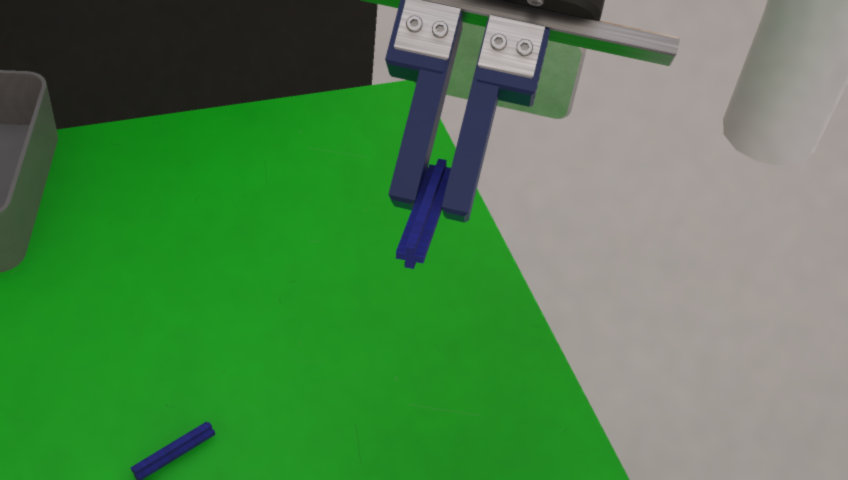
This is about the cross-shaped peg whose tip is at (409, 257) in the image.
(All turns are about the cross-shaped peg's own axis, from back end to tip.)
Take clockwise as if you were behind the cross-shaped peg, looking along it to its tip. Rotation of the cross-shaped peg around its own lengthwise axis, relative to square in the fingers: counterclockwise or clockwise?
clockwise
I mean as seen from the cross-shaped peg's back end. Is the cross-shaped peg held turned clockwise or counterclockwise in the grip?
clockwise
